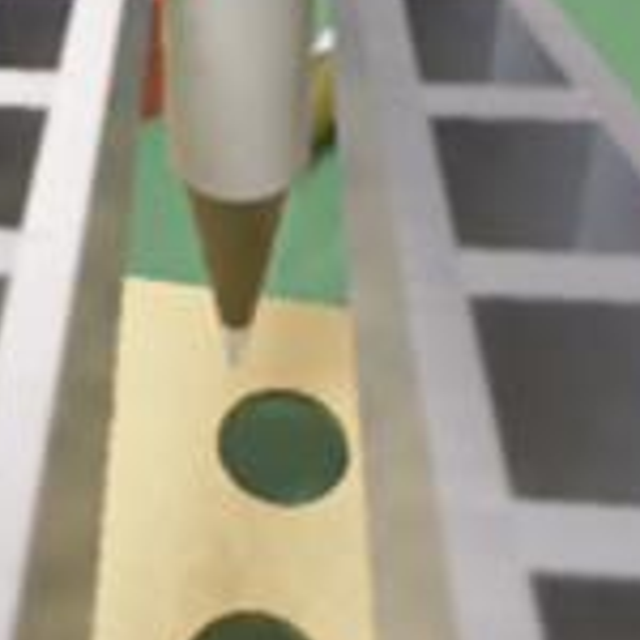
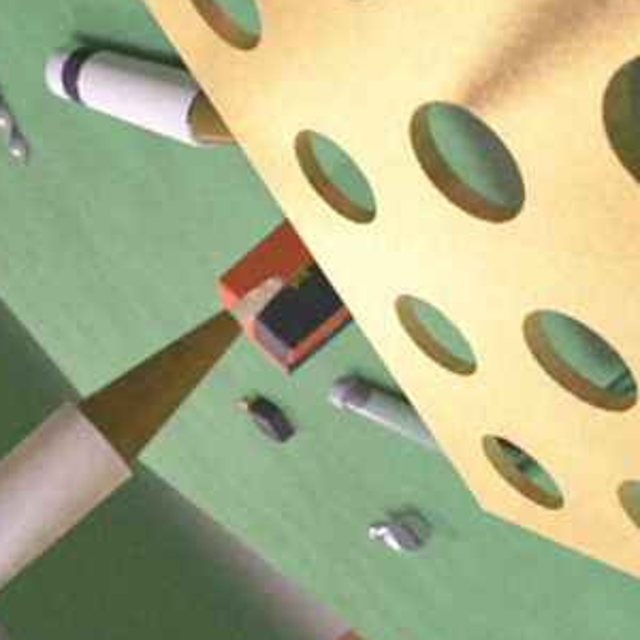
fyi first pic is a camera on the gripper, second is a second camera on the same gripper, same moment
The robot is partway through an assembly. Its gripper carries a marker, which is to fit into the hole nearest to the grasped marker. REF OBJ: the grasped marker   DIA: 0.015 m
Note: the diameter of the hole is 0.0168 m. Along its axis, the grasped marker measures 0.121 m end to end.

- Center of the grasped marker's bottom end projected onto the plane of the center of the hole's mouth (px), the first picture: (234, 437)
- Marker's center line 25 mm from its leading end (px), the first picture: (236, 213)
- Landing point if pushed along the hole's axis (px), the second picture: (356, 212)
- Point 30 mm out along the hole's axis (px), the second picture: (170, 323)
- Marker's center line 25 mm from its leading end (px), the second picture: (147, 395)
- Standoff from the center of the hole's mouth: 14.0 mm

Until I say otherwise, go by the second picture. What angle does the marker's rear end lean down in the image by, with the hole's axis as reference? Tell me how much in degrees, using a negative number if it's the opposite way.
0
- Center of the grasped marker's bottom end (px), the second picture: (279, 279)
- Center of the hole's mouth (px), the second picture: (334, 178)
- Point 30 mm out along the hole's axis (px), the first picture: (289, 276)
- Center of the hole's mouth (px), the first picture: (283, 444)

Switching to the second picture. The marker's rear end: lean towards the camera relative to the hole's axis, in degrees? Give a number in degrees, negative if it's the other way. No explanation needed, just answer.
0

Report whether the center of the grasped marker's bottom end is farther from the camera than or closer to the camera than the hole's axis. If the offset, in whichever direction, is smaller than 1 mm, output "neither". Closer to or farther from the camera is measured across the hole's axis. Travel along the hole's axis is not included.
Farther

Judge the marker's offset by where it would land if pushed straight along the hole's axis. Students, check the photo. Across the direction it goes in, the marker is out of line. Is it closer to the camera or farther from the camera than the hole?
Farther
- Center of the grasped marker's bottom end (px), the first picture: (235, 363)

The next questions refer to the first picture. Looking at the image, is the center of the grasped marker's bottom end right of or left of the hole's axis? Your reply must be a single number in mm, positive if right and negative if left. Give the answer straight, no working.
-6.0

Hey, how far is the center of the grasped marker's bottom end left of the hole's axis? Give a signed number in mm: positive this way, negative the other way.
6.0
